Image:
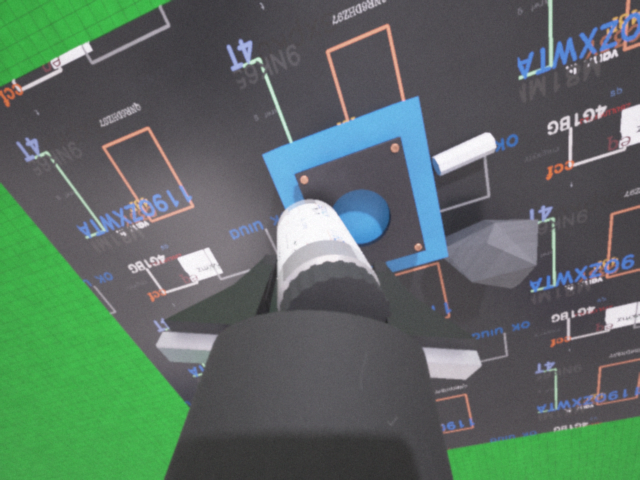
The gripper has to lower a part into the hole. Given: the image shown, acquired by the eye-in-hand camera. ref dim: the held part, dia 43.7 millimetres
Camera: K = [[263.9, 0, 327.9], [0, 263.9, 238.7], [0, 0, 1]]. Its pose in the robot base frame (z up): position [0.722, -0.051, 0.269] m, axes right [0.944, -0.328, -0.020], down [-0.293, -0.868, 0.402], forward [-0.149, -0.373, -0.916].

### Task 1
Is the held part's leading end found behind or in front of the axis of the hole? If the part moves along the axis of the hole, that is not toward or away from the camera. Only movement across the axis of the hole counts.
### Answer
Behind
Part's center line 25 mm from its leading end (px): (313, 244)
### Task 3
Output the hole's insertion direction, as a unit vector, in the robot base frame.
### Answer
[0.00, 0.00, -1.00]
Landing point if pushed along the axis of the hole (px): (310, 222)
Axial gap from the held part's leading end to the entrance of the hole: 14 mm
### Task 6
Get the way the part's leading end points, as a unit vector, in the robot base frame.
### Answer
[-0.18, 0.07, -0.98]
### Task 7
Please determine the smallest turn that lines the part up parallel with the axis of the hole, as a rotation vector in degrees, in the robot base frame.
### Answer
[-4, -10, 0]
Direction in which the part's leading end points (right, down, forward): [-0.17, -0.40, 0.90]
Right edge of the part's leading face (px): (337, 226)
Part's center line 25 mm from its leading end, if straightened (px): (305, 244)
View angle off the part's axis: 22°
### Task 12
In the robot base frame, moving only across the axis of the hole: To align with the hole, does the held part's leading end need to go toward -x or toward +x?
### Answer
+x
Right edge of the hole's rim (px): (390, 219)
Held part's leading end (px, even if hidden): (309, 229)
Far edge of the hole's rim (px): (359, 247)
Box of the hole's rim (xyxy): [330, 189, 390, 246]
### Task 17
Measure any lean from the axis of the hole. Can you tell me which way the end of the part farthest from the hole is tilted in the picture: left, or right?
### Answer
Right
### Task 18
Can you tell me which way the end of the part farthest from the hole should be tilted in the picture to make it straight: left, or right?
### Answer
Left
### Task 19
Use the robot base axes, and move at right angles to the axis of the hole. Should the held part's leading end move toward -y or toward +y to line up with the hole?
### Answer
-y
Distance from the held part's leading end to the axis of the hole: 37 mm
